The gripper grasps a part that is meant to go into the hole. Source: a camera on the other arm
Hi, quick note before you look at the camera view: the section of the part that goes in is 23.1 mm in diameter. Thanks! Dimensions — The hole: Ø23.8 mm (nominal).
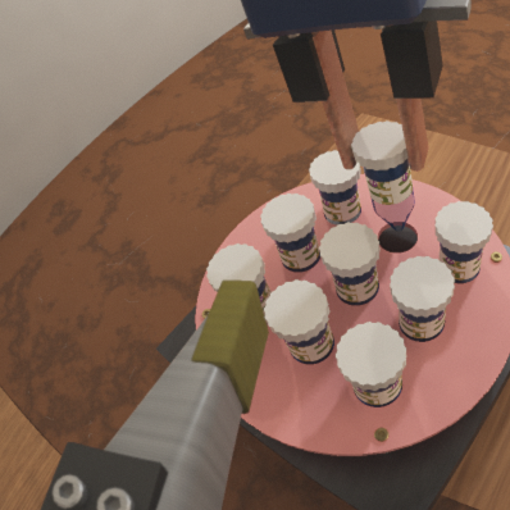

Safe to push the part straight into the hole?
No. Tilt the part's top 5° to the right, pivoting on its bottom. Move the part 0.0010 m to the left and 0.0030 m nearer to the camera. Then push it straight in.

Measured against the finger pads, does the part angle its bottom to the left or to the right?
left
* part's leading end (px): (398, 227)
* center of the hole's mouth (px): (397, 236)
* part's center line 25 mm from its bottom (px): (392, 198)
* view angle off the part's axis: 40°
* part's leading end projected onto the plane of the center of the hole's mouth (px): (399, 232)
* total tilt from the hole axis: 5°
